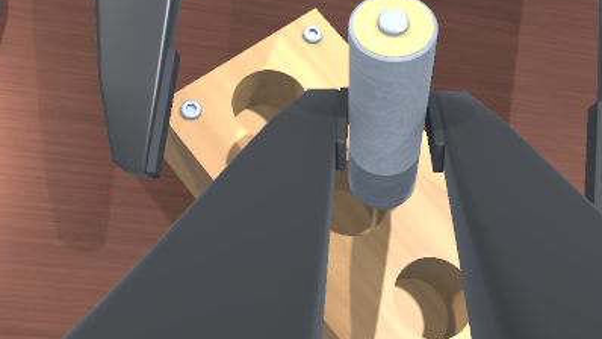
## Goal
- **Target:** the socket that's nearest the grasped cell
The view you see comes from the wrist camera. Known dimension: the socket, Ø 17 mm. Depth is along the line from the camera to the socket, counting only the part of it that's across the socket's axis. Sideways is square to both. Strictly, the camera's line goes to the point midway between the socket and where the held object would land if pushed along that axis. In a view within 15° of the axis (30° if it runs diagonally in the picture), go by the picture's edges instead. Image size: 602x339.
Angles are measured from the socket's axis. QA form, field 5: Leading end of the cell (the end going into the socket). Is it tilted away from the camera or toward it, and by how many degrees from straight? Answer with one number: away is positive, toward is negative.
-2°
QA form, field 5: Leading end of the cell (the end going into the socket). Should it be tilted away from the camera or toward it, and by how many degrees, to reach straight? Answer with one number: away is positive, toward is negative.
2°
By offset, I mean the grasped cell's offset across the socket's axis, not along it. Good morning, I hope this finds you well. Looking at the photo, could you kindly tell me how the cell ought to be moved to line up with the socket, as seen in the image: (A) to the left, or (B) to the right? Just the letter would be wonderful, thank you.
A
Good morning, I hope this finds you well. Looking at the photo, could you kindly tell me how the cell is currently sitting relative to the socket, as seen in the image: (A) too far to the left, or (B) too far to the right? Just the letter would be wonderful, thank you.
B
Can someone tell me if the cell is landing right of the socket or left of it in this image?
It's landing right of it.
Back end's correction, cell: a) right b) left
a
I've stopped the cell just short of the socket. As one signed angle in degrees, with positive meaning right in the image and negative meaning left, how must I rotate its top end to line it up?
13°
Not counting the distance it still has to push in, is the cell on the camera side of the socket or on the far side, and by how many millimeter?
On the far side, 6.5 mm.
